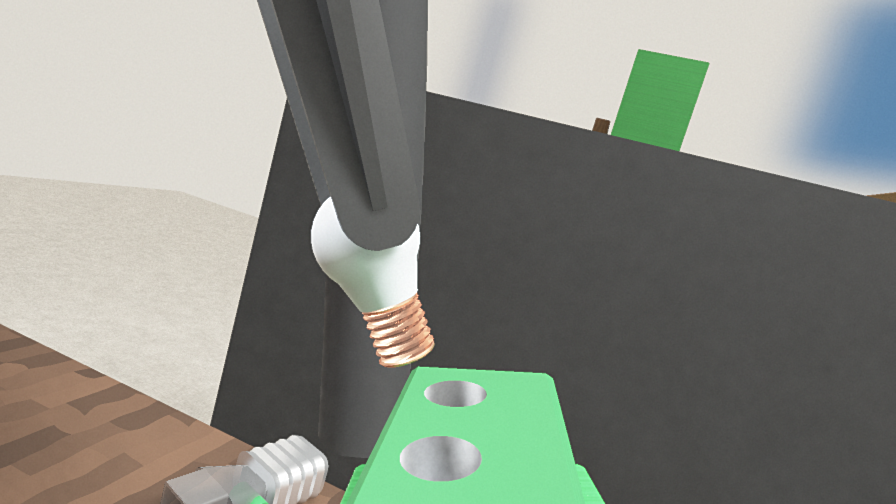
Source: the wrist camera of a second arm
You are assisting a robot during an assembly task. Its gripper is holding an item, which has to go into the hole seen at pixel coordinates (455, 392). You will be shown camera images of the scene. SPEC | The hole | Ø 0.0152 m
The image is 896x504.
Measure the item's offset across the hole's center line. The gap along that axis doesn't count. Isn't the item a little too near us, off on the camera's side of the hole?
Yes
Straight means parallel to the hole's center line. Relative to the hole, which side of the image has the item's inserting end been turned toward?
Right
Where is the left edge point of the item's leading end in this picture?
[381, 362]
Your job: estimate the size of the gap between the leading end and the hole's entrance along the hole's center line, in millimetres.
10.4 mm
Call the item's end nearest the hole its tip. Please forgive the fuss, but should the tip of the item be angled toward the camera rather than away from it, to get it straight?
Yes
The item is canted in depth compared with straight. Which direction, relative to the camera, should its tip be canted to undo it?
Toward the camera
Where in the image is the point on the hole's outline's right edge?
[486, 392]
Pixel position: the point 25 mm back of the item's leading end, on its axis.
[372, 255]
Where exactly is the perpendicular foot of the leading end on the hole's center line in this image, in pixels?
[456, 351]
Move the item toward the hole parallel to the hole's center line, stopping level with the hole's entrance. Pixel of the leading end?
[407, 395]
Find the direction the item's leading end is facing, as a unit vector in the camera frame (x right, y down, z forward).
[0.31, 0.94, 0.17]
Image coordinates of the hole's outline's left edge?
[424, 392]
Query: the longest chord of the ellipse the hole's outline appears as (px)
62 px
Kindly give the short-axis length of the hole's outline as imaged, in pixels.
27 px
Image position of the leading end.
[407, 354]
